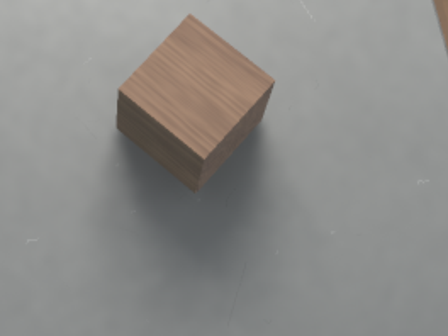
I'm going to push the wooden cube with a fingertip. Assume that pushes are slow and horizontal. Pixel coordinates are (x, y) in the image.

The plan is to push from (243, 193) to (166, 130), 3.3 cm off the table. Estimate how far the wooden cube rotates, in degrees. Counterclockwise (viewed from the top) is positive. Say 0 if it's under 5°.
-39
